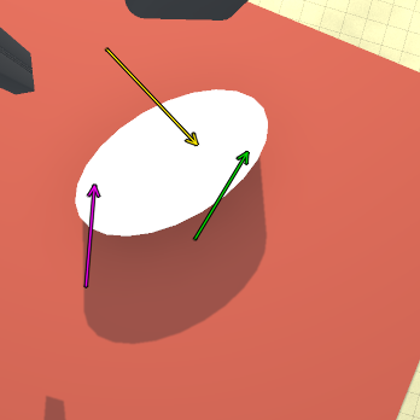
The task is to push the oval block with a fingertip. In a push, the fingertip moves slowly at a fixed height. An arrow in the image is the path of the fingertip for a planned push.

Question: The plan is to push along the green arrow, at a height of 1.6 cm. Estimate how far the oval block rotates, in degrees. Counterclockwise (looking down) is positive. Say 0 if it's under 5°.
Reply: 18
